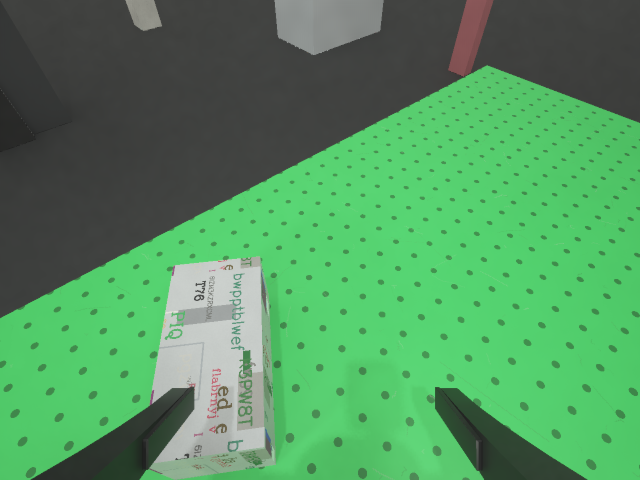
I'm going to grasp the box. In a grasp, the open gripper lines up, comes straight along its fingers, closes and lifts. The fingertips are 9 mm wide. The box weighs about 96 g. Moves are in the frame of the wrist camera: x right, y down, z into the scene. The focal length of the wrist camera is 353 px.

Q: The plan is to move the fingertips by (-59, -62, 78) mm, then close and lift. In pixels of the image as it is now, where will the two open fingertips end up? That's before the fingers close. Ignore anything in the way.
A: (145, 244) and (300, 243)

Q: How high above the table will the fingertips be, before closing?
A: 80 mm

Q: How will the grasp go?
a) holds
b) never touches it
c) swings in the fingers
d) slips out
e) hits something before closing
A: b
